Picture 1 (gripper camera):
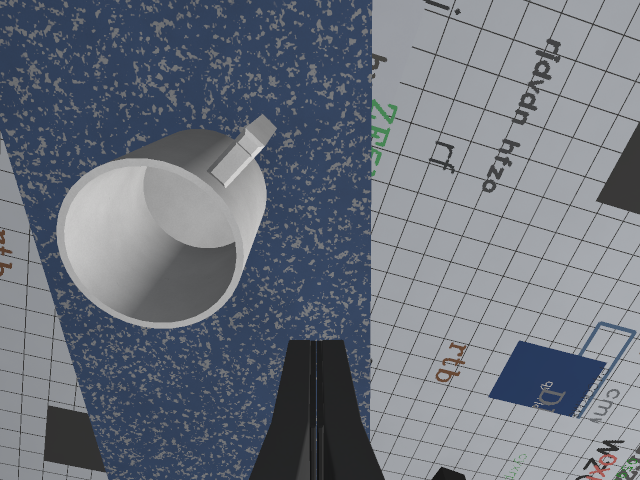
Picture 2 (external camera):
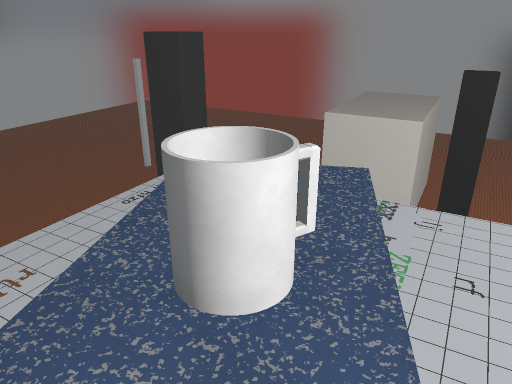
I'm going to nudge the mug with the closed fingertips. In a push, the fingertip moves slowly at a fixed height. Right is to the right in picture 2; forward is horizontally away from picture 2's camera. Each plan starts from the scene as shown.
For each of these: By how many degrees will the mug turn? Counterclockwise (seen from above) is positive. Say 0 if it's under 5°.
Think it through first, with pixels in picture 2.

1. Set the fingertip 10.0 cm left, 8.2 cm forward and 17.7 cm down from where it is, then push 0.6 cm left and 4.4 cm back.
Center of mass: (240, 221)
Path: (209, 221) to (195, 247)
Looking along the push, its line passes 3.7 cm right of the center of mass.
Pushing on the right turns it counterclockwise.
Answer: 25

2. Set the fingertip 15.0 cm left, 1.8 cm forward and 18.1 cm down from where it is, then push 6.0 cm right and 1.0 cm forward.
Center of mass: (240, 221)
Path: (131, 265) to (215, 257)
Looking along the push, its line passes 1.1 cm left of the center of mass.
Pushing on the left turns it clockwise.
Answer: -16
